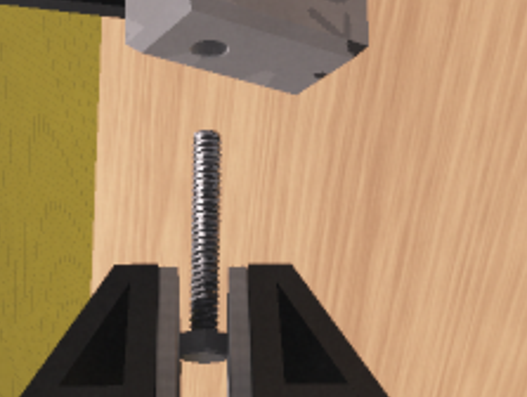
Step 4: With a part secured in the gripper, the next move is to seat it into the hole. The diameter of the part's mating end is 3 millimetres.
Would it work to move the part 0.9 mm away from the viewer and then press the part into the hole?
Not yet. That move goes the wrong way. Shift the part 0.9 mm toward the viewer. Then push it straight in.
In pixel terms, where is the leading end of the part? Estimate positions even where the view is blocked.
(207, 135)
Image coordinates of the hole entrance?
(209, 49)
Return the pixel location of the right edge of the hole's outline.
(227, 49)
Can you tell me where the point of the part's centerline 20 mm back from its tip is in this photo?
(204, 322)
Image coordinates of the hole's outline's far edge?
(209, 57)
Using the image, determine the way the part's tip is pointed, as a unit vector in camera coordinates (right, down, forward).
[0.01, -0.97, 0.23]
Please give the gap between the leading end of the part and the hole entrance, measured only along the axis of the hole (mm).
9.0 mm
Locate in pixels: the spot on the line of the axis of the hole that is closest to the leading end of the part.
(210, 131)
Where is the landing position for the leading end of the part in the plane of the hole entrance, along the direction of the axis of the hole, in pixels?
(206, 53)
